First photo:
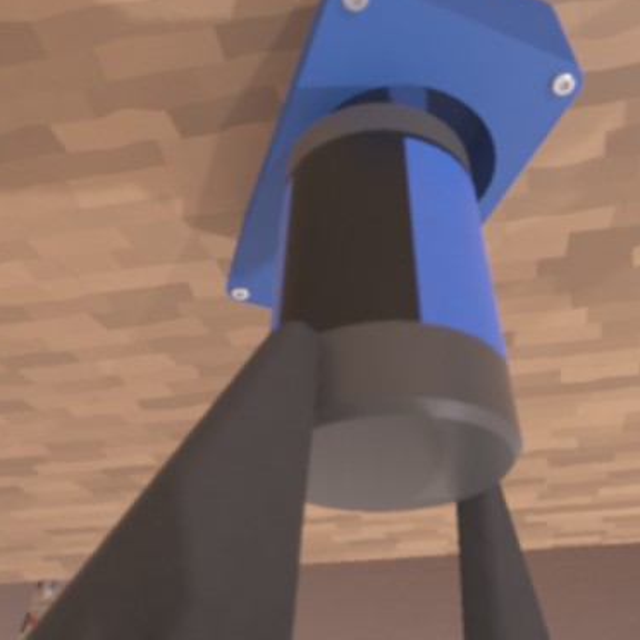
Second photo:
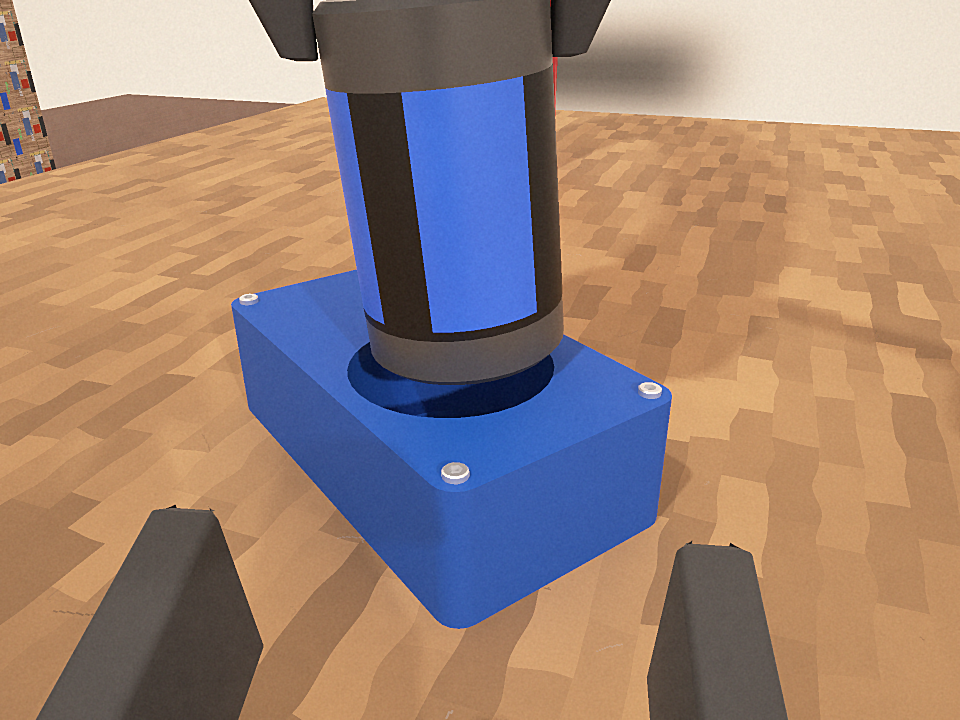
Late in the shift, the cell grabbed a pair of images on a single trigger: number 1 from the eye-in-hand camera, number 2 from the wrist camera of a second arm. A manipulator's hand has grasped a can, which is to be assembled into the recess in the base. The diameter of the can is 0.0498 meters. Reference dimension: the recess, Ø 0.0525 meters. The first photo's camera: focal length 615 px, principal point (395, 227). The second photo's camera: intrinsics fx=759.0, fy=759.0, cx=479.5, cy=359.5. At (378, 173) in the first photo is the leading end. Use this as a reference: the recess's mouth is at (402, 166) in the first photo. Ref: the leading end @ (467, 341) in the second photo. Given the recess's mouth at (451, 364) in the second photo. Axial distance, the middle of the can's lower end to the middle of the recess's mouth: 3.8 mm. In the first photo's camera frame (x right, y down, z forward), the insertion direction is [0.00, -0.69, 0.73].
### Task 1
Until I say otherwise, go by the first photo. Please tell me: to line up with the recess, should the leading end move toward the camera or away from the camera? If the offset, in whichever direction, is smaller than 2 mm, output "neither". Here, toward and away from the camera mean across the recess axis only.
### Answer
neither
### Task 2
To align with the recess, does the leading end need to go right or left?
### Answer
Right
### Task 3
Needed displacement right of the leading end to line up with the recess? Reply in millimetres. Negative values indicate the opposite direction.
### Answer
+6.8
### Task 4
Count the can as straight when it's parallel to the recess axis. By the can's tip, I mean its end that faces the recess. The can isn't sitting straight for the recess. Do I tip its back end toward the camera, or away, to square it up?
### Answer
Toward
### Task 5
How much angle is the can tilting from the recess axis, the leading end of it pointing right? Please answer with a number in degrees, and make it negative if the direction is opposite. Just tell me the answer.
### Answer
-2.9
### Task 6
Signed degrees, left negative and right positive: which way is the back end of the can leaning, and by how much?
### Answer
+2.9°
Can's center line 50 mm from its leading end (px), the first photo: (385, 325)
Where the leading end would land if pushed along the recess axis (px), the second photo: (467, 354)
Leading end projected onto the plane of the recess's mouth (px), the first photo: (378, 164)
